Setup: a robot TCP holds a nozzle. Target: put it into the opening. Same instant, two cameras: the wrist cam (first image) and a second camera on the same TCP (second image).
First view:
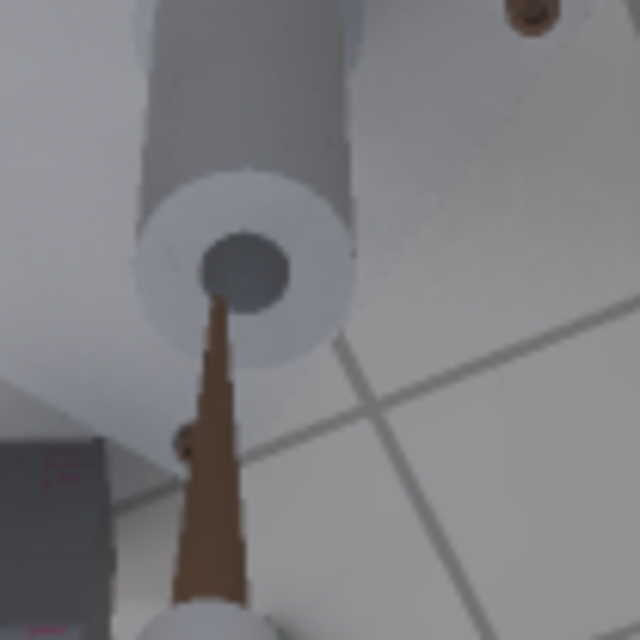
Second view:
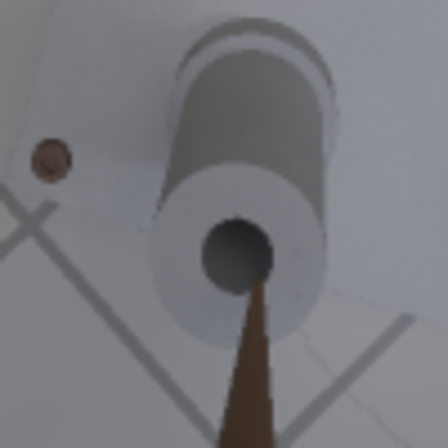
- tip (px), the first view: (218, 301)
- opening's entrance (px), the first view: (244, 273)
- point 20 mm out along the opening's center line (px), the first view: (243, 398)
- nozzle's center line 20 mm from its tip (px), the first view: (214, 432)
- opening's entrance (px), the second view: (237, 256)
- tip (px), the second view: (258, 285)
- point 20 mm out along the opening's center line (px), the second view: (229, 332)
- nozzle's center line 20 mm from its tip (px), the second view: (252, 369)
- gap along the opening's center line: 7 mm
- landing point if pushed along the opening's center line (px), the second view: (259, 261)
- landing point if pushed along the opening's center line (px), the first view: (219, 261)

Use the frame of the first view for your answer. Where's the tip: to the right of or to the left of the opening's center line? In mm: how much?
2 mm left

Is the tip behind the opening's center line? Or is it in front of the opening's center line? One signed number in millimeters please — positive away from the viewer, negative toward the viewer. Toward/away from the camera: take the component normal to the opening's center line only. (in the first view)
-1

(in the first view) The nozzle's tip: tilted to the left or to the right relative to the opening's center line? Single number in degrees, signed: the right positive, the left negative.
0.0
